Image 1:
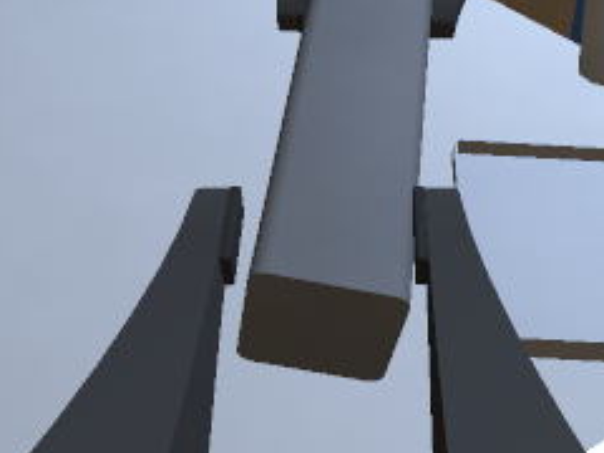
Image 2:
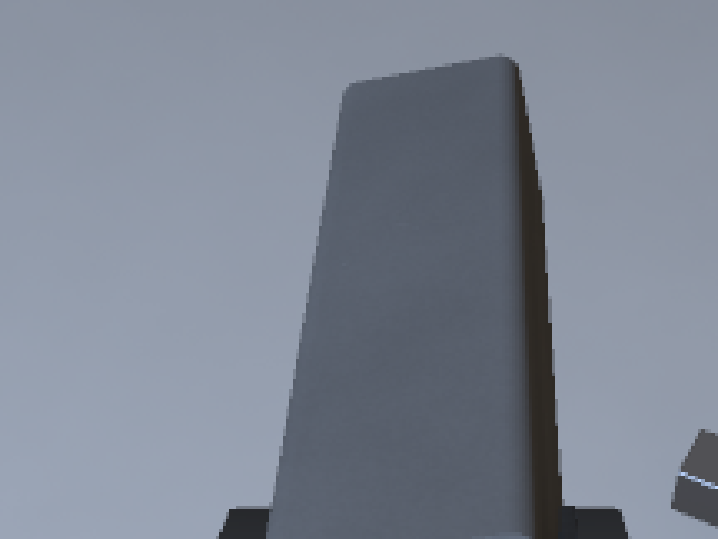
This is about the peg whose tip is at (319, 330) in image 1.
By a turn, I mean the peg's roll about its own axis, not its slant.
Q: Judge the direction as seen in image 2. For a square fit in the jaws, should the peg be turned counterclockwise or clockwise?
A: Clockwise
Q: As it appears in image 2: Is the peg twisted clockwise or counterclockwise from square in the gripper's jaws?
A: Counterclockwise
